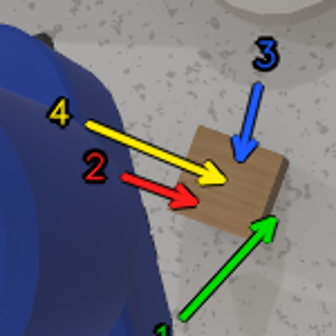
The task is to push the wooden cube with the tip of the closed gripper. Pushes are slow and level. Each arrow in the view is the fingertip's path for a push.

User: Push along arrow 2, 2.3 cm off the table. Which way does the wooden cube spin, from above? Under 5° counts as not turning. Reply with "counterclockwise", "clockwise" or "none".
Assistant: counterclockwise
